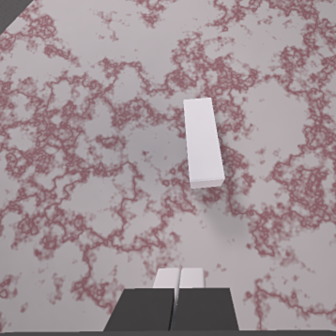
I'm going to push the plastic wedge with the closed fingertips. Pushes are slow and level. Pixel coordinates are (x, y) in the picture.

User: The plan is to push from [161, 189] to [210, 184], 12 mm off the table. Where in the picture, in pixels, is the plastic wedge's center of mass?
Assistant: [202, 150]

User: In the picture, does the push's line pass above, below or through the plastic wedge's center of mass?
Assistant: Below it

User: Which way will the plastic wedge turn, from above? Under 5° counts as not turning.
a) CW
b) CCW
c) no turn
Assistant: b
